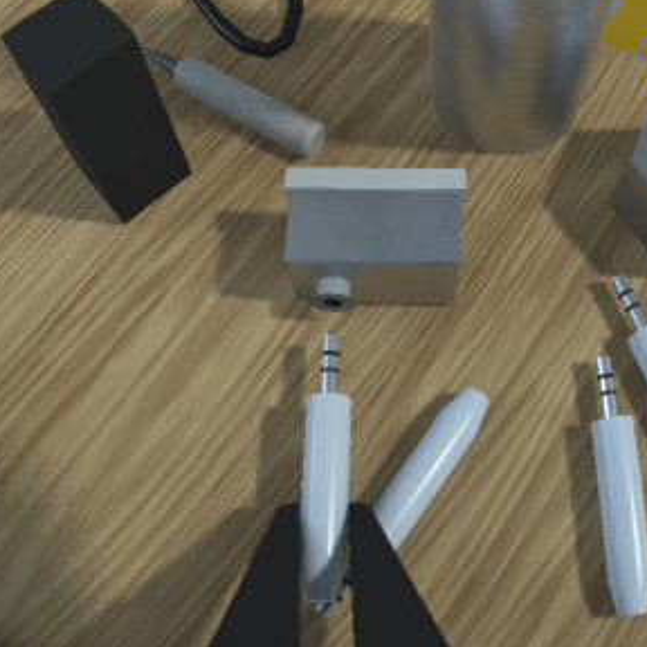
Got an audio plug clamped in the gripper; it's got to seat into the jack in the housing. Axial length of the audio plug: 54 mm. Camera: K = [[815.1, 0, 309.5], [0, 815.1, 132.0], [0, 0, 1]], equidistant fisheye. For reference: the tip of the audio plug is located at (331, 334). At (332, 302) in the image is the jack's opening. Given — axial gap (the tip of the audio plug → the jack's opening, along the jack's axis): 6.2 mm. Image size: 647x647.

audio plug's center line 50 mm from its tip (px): (321, 582)
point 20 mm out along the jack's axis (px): (325, 396)
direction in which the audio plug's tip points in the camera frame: [0.05, -0.81, 0.59]
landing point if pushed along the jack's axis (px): (333, 305)
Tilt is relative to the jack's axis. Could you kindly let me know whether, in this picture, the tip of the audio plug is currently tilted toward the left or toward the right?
The tip is tilted toward the left.
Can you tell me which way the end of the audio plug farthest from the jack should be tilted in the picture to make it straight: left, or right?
Left
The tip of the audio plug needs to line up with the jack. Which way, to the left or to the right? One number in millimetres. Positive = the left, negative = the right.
0.3
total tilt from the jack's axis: 2.4°
